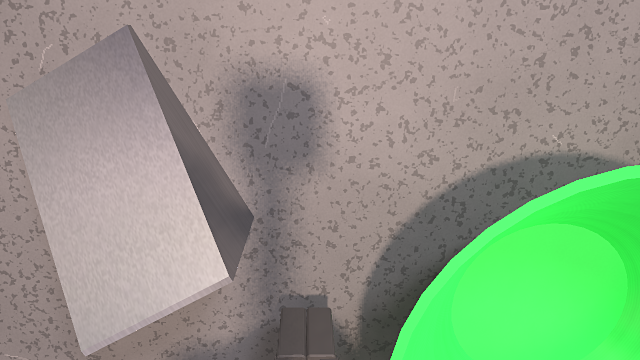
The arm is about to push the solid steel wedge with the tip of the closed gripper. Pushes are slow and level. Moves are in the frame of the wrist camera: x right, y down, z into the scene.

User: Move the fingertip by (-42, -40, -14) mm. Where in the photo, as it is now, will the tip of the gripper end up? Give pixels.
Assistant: (187, 233)

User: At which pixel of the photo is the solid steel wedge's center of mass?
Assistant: (141, 201)

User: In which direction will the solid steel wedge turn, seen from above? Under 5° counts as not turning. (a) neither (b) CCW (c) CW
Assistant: a
